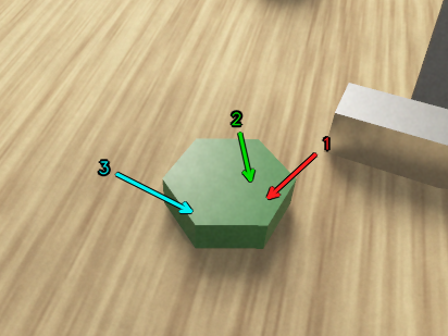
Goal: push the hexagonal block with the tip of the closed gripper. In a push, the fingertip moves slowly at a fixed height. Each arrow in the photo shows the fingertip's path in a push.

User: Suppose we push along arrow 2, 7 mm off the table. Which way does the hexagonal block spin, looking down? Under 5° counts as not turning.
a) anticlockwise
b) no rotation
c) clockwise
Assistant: c

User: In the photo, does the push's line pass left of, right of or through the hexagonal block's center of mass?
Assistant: Right of it

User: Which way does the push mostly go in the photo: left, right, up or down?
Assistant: down

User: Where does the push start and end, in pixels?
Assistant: From [240, 133] to [250, 179]
